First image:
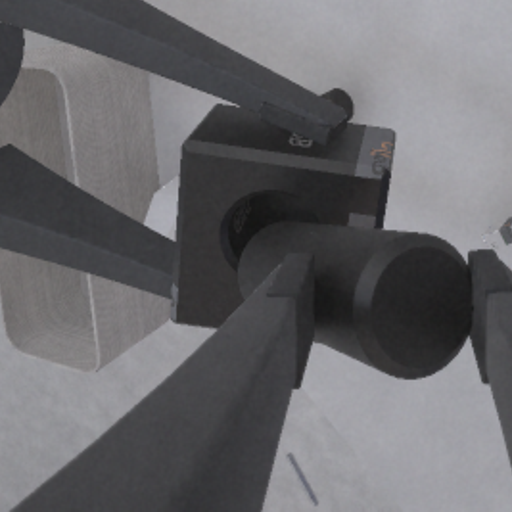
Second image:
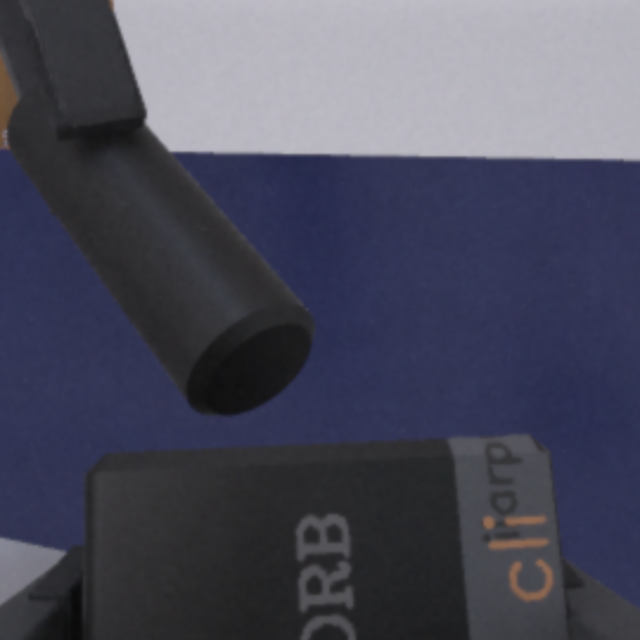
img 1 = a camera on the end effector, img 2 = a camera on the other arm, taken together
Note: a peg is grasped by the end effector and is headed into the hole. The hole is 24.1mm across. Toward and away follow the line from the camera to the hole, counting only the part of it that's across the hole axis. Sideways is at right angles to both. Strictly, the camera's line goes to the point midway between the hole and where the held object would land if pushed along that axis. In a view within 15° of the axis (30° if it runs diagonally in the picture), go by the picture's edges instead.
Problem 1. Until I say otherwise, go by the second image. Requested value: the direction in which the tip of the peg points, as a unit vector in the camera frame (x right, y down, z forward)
[0.58, 0.64, -0.51]
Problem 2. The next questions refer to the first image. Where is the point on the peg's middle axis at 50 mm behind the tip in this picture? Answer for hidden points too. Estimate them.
[373, 293]
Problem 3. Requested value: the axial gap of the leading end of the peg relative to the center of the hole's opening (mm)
13.2 mm
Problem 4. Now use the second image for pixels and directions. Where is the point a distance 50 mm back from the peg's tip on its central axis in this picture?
[105, 174]
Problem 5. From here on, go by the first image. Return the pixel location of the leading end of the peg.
[282, 269]
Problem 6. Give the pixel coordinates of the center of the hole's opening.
[274, 239]
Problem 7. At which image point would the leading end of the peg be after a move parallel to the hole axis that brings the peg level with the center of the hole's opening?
[292, 239]
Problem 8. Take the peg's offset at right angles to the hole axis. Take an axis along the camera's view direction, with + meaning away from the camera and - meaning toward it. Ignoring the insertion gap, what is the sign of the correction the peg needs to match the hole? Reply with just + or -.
+
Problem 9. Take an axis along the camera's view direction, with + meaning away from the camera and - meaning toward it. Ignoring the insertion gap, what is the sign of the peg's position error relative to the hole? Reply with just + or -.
-
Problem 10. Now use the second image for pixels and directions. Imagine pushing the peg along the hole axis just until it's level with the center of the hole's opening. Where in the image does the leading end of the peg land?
[263, 463]
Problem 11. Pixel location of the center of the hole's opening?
[272, 460]
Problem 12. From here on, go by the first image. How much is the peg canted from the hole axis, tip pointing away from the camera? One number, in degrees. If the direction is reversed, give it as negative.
35.4
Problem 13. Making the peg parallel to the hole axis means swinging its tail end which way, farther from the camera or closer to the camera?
farther
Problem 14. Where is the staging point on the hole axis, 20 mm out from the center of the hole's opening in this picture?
[255, 285]
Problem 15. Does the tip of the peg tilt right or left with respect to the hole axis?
left
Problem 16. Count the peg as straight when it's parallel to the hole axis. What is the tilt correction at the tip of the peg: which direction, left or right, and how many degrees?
Right, 18.6°
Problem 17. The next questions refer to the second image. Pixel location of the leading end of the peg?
[260, 370]
